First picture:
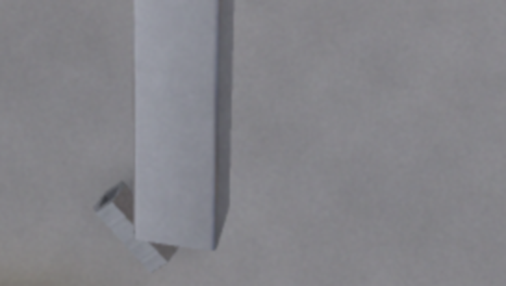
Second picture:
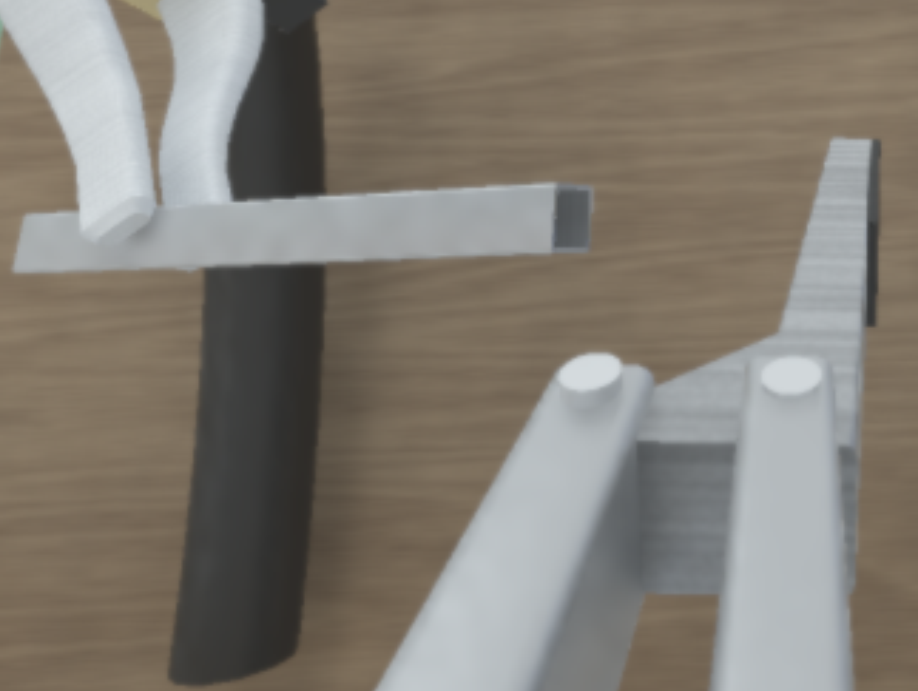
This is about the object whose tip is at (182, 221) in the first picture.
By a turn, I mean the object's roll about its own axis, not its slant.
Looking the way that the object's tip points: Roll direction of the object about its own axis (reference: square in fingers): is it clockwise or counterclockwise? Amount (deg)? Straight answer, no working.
17° clockwise

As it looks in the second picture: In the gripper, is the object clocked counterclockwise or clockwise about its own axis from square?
counterclockwise
